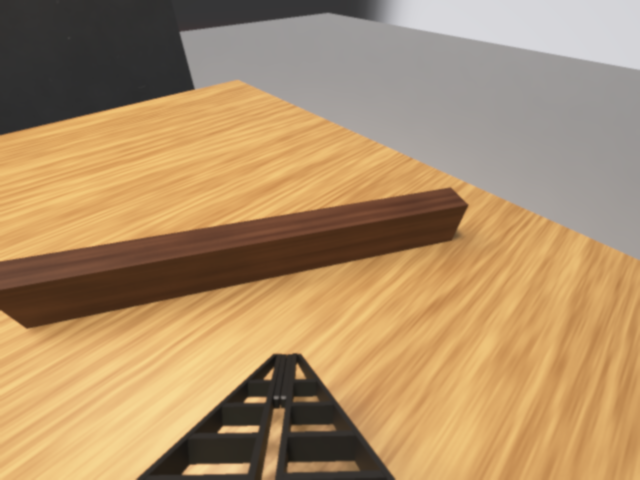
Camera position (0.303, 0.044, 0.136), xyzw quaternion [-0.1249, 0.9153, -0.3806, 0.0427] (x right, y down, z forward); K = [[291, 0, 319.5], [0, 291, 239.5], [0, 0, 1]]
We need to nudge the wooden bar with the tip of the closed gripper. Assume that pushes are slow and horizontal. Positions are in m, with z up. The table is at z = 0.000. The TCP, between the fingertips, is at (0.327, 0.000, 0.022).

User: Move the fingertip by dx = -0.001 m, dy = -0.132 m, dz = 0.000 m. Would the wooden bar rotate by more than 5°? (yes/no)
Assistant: yes

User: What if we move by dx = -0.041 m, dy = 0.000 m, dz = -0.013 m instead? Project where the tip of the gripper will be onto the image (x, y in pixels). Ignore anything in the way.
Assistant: (386, 398)

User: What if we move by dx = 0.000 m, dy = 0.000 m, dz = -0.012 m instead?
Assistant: (289, 370)

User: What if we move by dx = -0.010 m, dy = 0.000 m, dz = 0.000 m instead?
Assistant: (311, 365)

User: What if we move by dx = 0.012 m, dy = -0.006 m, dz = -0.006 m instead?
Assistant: (265, 343)
